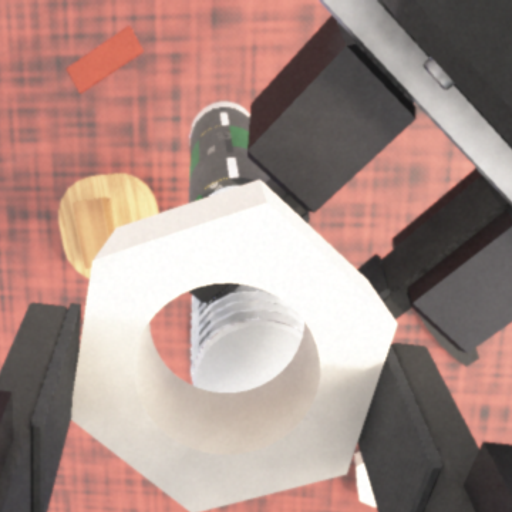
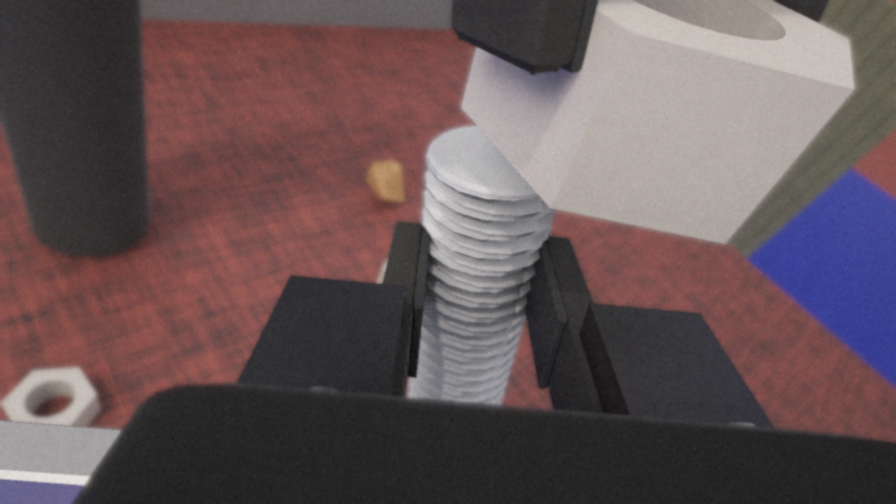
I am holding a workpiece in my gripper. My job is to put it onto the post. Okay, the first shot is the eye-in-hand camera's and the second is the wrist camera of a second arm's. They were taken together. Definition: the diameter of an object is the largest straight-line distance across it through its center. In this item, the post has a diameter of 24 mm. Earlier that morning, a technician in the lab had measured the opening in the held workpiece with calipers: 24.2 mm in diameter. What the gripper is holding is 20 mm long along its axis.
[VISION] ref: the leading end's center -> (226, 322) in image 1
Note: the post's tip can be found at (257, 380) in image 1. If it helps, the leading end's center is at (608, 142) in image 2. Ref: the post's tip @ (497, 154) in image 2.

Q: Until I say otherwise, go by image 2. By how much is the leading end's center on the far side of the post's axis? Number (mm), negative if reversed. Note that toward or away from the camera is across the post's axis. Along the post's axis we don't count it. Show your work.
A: Image 2: leading end at (608, 142), post at (497, 154)
Image 1: leading end at (226, 322), post at (257, 380)
Let g be the gap along the axis, d the offset away from image 2's camera, and s the offset to the right in image 2
s ≈ 16.1 mm
In image 2 it looks 4.3 mm out along the axis: 0.89 g + 0.45 d - 0.05 s = 4.3
In image 1 it looks -3.6 mm across the axis (right is positive): -0.9 d - 0.43 s = -3.6
Solving: g = 7.6 mm, d = -3.7 mm
=> -3.7

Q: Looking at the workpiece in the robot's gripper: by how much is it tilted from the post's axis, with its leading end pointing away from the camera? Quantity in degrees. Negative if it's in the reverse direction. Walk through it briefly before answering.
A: Leading end at (608, 142)
10 mm back along its center line: (641, 77)
If it were straight, that would be at (630, 73)
The difference has a component of 1.2 px closer to the camera
At about 2.42 px/mm, that's 1.2 / 2.42 = 0.5 mm
Its back end leans asin(0.5 / 10) = 3° that way, so its leading end points farther from the camera
=> +3

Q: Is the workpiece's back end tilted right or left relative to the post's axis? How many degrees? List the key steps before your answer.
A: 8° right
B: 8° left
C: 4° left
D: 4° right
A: Leading end at (608, 142)
10 mm back along its center line: (641, 77)
If it were straight, that would be at (630, 73)
The difference has a component of 10.6 px right
At about 7.76 px/mm, that's 10.6 / 7.76 = 1.4 mm
Its back end leans asin(1.4 / 10) = 8° that way, so its leading end points left
=> A
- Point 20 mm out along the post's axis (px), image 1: (267, 449)
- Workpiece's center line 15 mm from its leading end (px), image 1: (226, 357)
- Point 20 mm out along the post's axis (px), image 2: (519, 27)
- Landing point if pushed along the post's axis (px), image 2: (593, 187)
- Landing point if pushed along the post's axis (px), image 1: (224, 301)

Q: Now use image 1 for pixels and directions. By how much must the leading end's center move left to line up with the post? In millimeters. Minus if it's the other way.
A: -4.1
